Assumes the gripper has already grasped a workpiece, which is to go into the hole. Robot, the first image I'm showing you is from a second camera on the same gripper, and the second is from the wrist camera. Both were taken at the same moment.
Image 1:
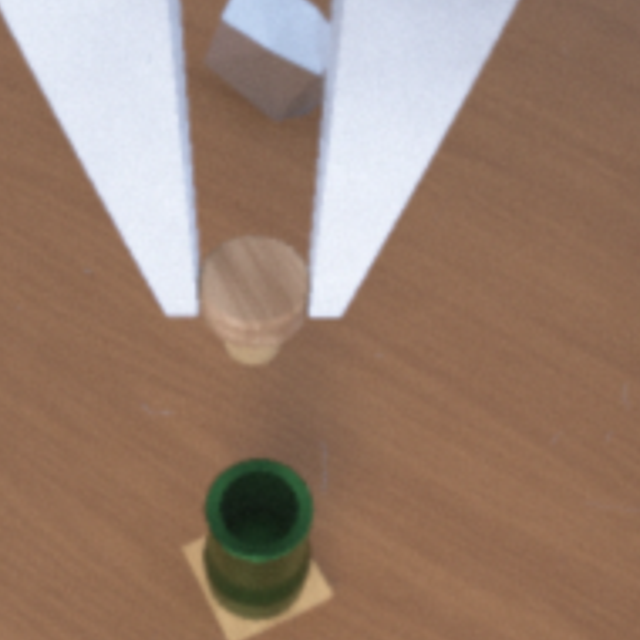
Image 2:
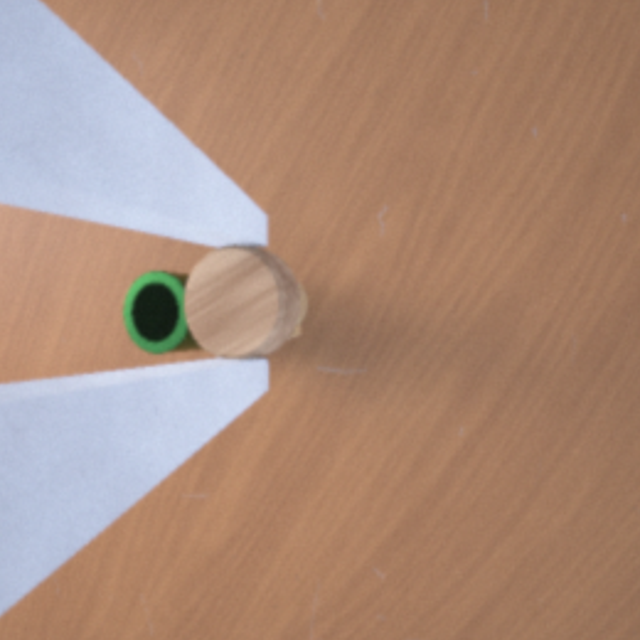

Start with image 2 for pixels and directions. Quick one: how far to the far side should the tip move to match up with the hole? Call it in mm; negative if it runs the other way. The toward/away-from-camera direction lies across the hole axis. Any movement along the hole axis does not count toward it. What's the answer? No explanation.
40
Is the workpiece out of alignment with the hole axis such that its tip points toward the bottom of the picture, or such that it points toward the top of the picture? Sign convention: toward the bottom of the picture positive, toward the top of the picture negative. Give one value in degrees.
-0.6
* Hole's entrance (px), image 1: (259,507)
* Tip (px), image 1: (252,340)
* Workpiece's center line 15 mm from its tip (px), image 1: (253,305)
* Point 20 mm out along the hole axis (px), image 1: (260,473)
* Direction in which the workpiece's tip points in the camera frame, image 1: [-0.02, 0.54, 0.84]
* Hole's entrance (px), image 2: (154,312)
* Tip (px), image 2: (282,303)
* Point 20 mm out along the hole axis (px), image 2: (107,311)
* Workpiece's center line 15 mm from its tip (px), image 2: (253,302)
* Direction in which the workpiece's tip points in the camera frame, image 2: [0.37, -0.02, 0.93]
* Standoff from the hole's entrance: 3 mm
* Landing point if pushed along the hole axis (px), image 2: (287,303)
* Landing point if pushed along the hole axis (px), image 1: (252,346)
